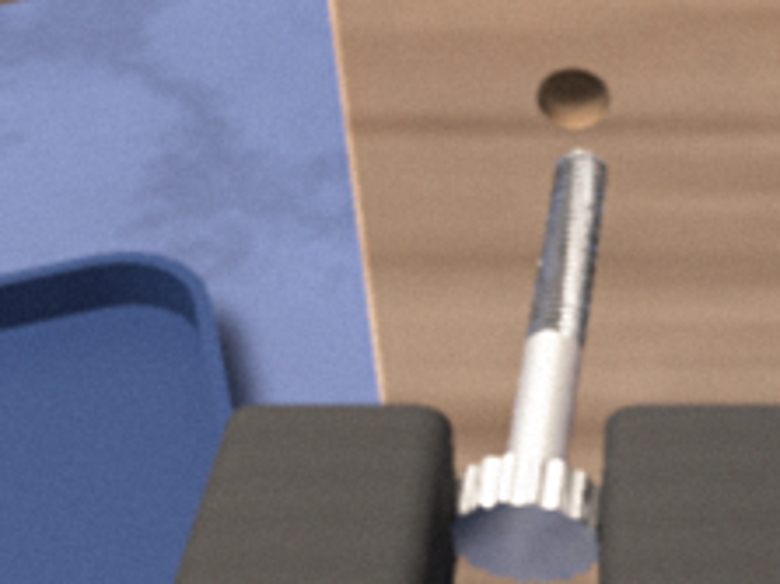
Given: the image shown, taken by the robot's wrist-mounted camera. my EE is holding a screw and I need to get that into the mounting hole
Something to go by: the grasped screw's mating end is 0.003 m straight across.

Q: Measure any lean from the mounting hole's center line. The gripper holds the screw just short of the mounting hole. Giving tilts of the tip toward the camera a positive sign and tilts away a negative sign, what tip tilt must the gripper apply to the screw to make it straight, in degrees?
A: -10°

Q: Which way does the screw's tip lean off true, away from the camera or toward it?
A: Toward

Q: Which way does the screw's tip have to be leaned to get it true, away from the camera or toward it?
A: Away

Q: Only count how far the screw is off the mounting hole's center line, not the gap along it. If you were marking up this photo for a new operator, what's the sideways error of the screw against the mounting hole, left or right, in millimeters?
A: Right, 0.7 mm

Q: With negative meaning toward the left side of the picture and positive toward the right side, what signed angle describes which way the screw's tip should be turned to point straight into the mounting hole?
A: -4°

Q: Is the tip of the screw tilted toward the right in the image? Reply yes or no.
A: yes

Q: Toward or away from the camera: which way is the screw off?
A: Toward the camera
